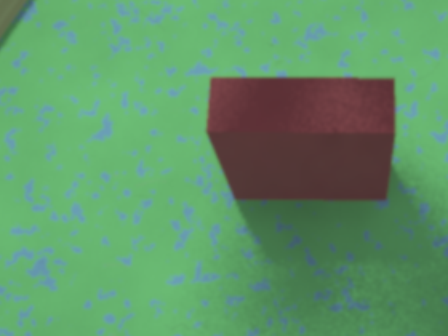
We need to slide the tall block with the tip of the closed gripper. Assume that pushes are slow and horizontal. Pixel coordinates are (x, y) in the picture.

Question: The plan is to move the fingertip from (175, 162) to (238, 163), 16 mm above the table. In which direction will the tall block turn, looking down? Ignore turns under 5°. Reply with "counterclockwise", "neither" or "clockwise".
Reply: neither
